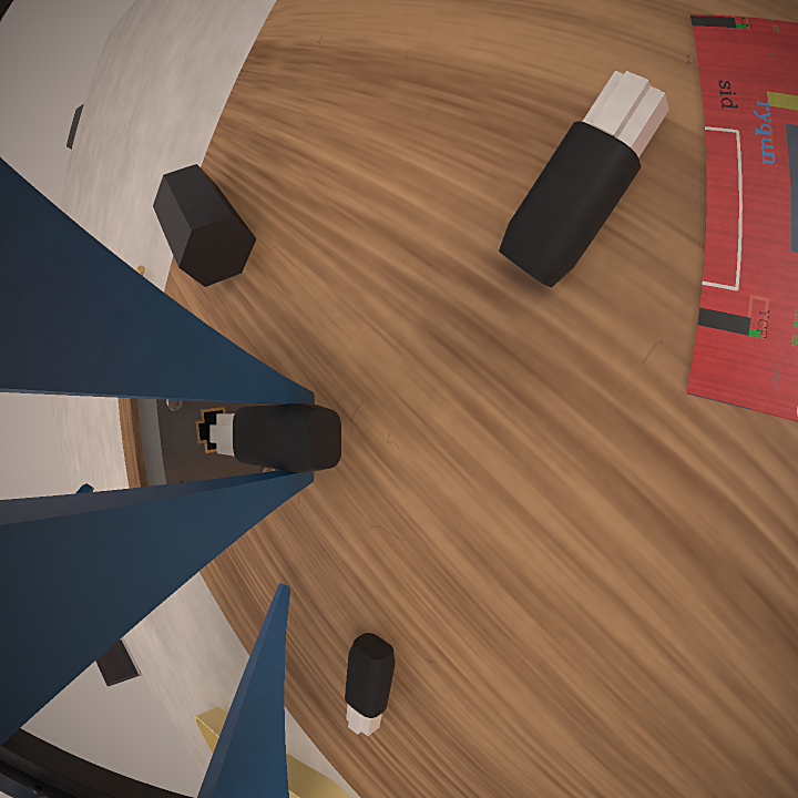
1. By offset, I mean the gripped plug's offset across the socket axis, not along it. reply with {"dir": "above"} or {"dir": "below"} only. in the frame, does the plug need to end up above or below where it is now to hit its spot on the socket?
{"dir": "above"}
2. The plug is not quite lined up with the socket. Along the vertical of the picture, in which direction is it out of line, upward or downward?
Downward
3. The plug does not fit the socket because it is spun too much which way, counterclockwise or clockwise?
clockwise
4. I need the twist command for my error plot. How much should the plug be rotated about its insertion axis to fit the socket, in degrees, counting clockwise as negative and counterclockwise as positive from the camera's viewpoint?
7°
